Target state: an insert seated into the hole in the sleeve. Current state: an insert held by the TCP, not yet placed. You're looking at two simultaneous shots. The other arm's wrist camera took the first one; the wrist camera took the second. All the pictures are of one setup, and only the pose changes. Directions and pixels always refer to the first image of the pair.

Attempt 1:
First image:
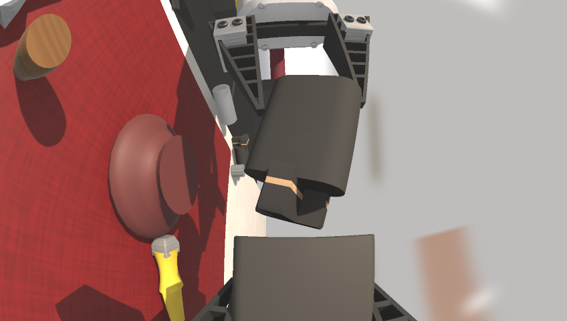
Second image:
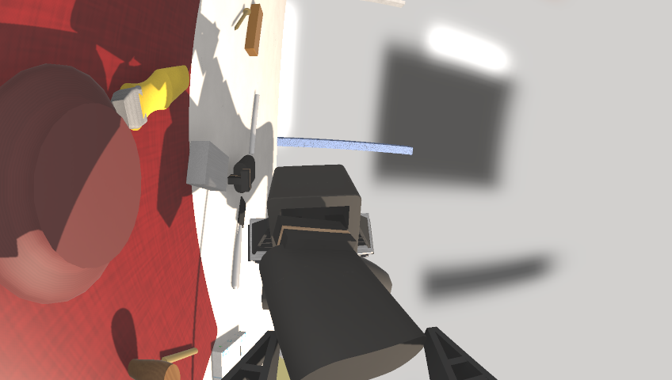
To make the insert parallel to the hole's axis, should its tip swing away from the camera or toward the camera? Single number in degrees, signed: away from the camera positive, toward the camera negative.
0

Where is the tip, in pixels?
(281, 217)

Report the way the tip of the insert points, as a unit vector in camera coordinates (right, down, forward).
[-0.29, 0.91, -0.30]

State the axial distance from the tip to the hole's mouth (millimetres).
7.1 mm

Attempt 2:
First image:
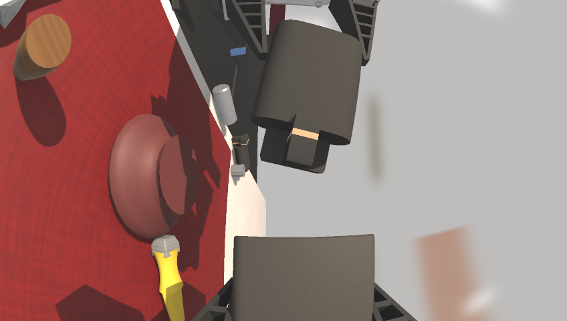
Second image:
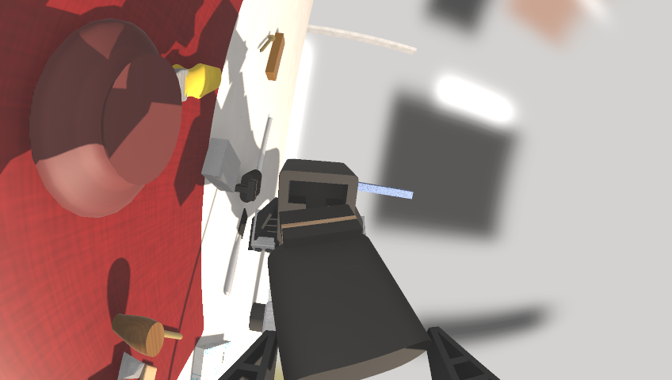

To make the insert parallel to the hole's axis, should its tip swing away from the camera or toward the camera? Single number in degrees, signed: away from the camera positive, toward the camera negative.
-14

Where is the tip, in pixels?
(293, 165)

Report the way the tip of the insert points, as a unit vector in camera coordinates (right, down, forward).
[-0.22, 0.97, -0.07]

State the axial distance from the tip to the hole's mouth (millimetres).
26.6 mm

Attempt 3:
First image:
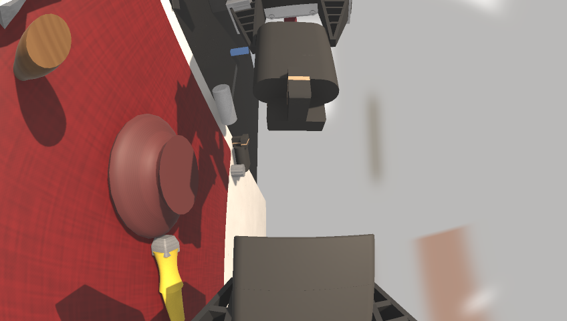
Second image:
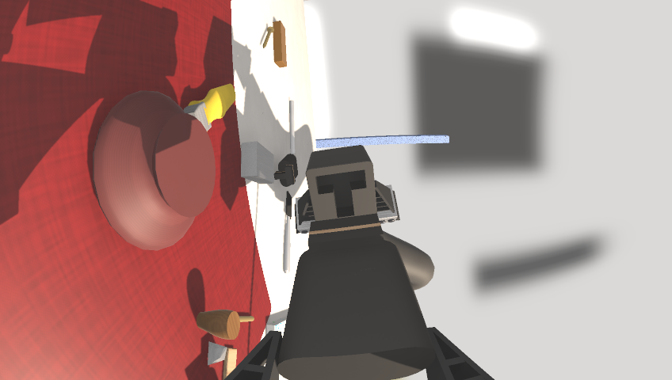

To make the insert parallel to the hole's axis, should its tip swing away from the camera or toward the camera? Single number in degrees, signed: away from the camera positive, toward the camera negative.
0

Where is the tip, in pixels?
(297, 116)

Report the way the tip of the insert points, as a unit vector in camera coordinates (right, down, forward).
[-0.01, 0.94, -0.34]

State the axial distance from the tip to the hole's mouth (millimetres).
49.3 mm
